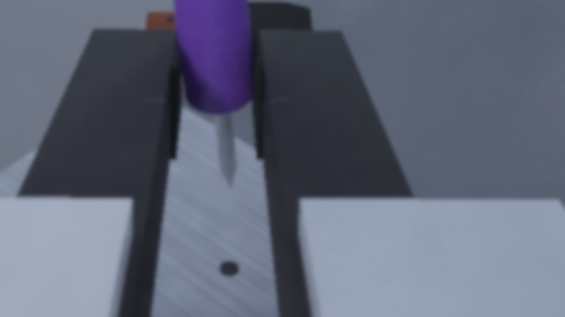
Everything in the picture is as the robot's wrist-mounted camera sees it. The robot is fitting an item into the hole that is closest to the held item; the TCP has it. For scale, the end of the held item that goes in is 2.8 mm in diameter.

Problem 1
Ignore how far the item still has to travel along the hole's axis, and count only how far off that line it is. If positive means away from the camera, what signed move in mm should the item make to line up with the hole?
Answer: -1.9 mm

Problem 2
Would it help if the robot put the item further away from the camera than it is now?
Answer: No

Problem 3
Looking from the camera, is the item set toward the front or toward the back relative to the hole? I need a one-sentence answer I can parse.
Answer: It is set toward the back.

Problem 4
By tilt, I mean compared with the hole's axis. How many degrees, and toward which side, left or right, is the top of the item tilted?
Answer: 6 degrees, left
